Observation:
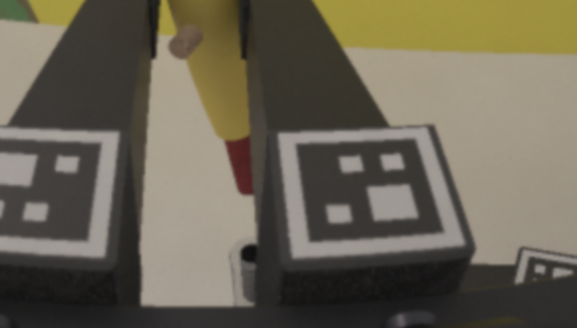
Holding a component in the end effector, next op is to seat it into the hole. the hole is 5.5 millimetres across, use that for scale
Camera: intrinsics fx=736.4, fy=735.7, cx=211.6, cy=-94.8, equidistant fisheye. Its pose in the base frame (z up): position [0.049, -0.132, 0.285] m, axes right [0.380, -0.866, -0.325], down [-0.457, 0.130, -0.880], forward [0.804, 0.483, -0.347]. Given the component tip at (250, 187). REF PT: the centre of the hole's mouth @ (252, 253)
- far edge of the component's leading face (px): (250, 178)
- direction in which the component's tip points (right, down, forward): [0.21, 0.91, 0.35]
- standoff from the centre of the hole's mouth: 22.3 mm
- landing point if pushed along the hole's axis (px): (255, 258)
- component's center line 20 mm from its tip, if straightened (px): (245, 107)
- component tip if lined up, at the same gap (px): (247, 182)
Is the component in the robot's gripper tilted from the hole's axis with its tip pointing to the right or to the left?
right
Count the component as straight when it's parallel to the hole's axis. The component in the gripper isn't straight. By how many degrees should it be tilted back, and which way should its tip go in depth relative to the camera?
4°, tip away from the camera
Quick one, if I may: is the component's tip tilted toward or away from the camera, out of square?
Toward
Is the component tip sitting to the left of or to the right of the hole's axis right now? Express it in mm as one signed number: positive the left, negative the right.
-0.5
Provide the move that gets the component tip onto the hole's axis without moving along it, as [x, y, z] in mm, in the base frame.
[1.0, 1.0, 0.2]
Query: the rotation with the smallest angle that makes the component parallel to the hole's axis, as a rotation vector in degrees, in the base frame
[8, 0, 0]
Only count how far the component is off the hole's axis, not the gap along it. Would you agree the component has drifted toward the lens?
Yes
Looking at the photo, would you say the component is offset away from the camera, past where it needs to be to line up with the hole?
No
